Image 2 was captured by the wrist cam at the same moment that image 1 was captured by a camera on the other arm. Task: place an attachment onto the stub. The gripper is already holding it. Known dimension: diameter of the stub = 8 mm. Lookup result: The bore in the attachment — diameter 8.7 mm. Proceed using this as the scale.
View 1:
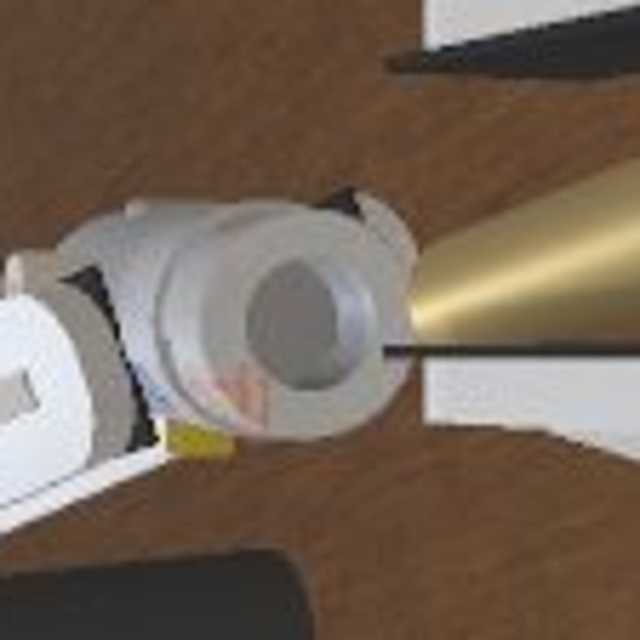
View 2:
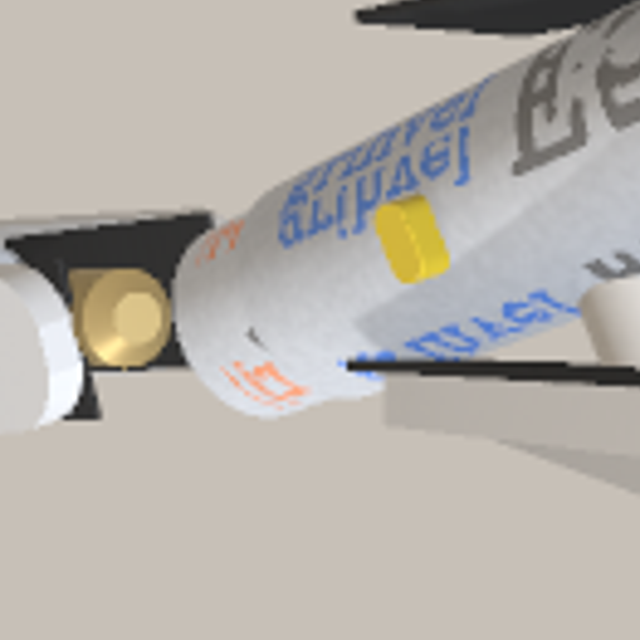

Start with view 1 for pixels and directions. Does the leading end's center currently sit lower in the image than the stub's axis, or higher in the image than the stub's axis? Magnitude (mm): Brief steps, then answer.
Leading end at [310, 323], stub at [448, 309]
Gap along the axis ≈ 14.1 mm
Pushed straight on, it lands at [434, 275]
Its miss has a component of 37.2 px toward the top of the picture
Scale that way ≈ 17.04 px/mm
Offset = 37.2 / 17.04 = 2.2 mm
=> Higher, 2.2 mm

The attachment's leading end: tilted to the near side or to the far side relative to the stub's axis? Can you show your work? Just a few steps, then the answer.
Leading end at [310, 323]
30 mm back along its center line: [187, 313]
If it were straight, that would be at [104, 404]
The difference has a component of 99.7 px to the far side
At about 11.67 px/mm, that's 99.7 / 11.67 = 8.5 mm
Its rear end leans asin(8.5 / 30) = 16° that way, so its leading end points to the near side
=> Near side

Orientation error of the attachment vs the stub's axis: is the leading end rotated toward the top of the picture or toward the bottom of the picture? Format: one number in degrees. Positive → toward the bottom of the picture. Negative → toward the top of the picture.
8
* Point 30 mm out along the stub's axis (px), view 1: [204, 398]
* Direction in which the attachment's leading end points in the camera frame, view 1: [0.17, 0.04, -0.98]
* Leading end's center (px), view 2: [251, 321]
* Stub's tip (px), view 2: [138, 318]
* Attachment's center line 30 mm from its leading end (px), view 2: [546, 192]
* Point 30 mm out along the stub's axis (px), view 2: [342, 321]
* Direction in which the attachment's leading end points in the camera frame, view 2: [-0.53, 0.26, 0.81]
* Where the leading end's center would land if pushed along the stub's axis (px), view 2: [162, 319]

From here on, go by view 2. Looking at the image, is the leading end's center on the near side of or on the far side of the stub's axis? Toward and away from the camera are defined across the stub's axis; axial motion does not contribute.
Far side

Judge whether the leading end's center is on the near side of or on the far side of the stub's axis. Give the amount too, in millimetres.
Far side, 2.2 mm
